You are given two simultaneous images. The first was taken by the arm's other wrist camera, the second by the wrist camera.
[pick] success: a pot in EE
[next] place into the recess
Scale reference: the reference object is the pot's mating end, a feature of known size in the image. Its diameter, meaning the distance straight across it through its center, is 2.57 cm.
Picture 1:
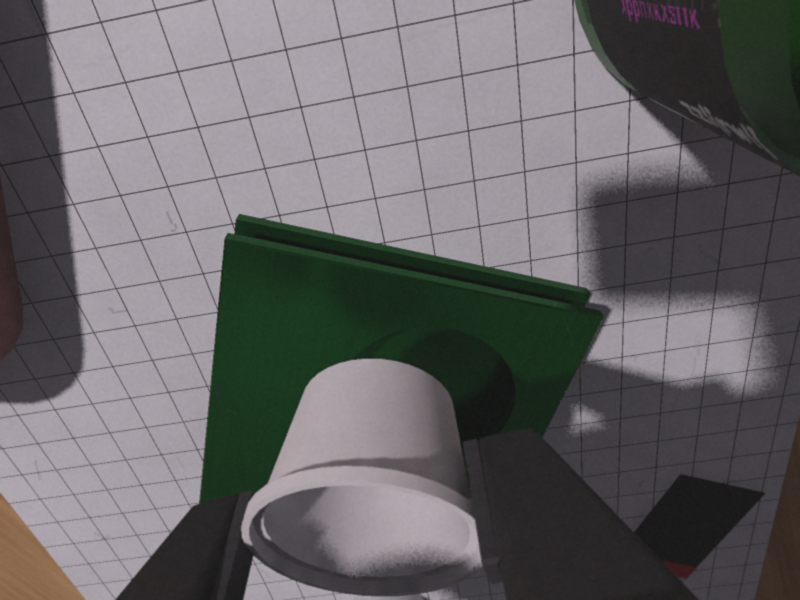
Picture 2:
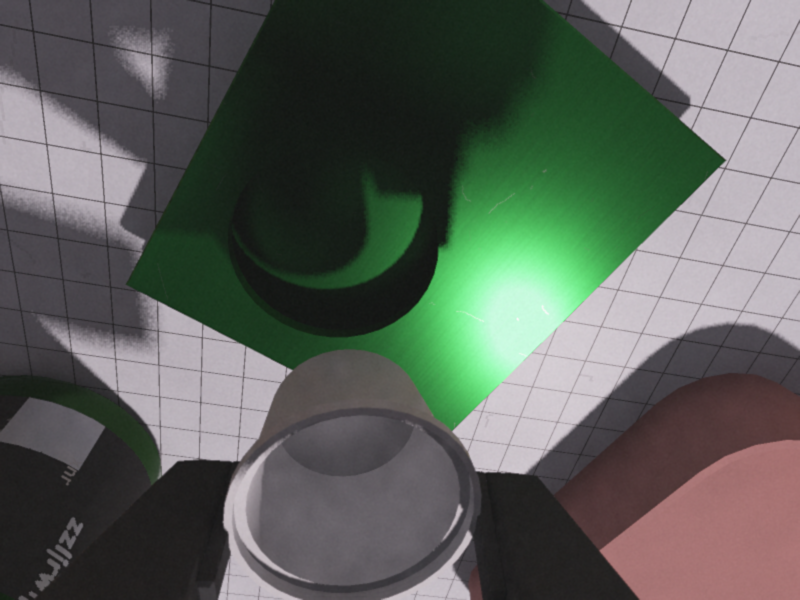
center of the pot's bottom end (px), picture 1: [377, 410]
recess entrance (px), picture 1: [426, 400]
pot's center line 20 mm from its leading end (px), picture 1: [366, 523]
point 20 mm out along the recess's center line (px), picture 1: [432, 471]
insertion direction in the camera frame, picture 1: [-0.01, -0.51, 0.86]
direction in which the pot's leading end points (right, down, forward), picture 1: [0.06, -0.65, 0.75]
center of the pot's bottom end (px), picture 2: [346, 416]
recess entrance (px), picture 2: [333, 251]
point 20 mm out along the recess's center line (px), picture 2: [323, 307]
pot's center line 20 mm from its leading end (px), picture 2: [354, 499]
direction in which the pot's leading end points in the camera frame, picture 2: [-0.13, -0.37, 0.92]
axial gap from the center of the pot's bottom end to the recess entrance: 22.5 mm
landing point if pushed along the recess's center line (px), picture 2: [353, 340]
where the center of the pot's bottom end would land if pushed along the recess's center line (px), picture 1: [379, 334]
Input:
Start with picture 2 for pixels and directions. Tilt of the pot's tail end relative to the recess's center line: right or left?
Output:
right
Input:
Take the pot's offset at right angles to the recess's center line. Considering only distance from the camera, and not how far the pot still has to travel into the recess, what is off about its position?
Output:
It is too far from the camera
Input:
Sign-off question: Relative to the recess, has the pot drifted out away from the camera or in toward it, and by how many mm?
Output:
Out away from the camera, 19.6 mm
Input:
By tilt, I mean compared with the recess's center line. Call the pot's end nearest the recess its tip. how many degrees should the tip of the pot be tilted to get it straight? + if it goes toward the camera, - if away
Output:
+9°
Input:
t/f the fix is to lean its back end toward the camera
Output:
false
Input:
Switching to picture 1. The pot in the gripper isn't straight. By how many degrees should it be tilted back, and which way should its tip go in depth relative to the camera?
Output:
10°, tip away from the camera
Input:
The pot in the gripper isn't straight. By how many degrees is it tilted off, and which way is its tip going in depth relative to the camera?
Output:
10°, tip toward the camera
